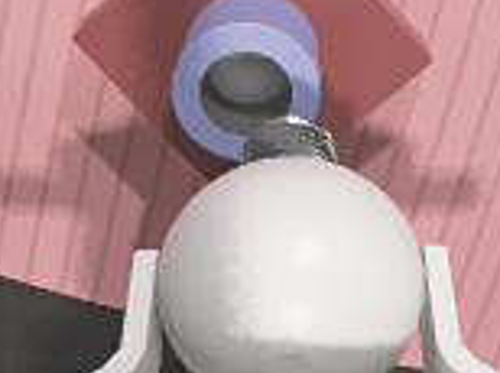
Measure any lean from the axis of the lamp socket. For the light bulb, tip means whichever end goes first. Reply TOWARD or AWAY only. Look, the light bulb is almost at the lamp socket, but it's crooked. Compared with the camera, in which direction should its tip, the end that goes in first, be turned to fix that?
AWAY
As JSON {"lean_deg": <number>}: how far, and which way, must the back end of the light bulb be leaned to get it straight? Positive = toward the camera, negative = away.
{"lean_deg": 4}
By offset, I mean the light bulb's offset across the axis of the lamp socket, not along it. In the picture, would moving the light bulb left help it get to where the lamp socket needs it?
Yes
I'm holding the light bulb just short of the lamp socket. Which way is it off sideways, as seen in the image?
Right.
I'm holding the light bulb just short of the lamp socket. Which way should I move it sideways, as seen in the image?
Left.
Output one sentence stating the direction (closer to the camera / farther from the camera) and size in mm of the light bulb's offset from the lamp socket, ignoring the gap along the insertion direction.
The light bulb is 4.8 mm farther from the camera.
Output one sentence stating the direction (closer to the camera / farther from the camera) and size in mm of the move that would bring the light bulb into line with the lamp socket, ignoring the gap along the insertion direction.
Move it 4.8 mm closer to the camera.
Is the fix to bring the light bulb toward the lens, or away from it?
Toward the lens, 4.8 mm.
